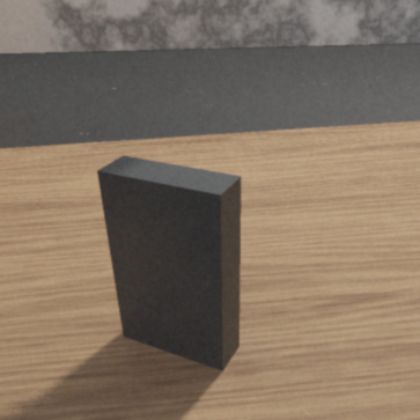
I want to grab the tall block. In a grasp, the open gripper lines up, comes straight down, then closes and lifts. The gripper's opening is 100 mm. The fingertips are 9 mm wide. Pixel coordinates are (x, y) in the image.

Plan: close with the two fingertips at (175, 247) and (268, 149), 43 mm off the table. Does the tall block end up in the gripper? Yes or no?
No
